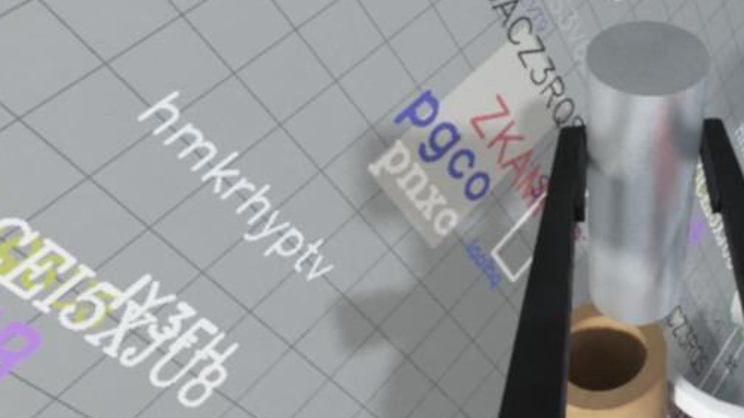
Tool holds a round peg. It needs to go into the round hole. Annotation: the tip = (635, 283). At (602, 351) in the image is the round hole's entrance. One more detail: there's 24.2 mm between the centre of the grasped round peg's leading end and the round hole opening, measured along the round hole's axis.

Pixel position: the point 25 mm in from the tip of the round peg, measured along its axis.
(639, 224)
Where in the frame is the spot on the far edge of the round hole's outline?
(601, 316)
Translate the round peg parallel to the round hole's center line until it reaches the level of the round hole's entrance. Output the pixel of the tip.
(636, 344)
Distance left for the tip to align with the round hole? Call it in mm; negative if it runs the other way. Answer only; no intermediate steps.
10.0
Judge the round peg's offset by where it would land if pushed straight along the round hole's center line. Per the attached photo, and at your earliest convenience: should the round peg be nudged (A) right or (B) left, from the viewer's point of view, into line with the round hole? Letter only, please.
B
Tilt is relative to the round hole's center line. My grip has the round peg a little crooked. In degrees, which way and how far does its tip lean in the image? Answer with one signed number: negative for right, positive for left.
2°
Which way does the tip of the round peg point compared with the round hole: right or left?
Left
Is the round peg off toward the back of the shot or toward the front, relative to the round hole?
Toward the back
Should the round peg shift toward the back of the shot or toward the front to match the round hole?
Toward the front
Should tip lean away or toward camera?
toward
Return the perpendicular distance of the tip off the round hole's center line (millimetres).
10.1
